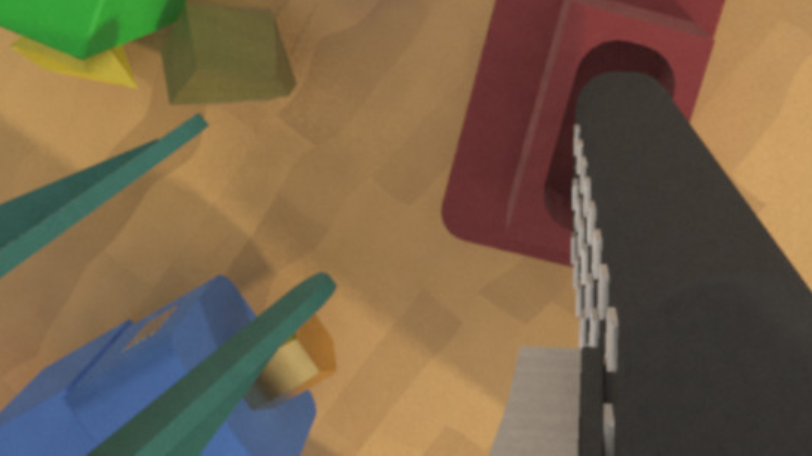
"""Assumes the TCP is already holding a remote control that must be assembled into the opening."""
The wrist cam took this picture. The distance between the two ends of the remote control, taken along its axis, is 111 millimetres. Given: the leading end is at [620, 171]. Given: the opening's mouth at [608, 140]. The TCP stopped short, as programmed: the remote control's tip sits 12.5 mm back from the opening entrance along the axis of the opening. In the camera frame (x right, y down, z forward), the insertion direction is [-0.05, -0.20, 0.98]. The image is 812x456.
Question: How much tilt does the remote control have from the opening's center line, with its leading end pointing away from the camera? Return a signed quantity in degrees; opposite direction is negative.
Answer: 2

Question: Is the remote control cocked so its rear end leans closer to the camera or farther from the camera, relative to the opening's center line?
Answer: Closer

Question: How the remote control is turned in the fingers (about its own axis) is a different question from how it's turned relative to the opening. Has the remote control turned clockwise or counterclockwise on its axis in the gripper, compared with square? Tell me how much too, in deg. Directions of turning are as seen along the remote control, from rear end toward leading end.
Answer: 0°

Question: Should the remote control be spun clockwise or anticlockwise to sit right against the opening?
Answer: clockwise

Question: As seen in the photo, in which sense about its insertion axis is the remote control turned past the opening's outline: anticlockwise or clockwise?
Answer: anticlockwise

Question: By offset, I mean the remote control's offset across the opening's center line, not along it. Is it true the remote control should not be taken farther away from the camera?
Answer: Yes

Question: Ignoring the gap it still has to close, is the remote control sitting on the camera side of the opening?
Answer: No
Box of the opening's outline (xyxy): [543, 39, 674, 237]
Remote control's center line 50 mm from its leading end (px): [648, 258]
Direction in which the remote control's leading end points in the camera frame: [-0.04, -0.17, 0.99]
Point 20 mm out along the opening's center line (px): [616, 167]
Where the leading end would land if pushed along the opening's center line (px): [615, 154]
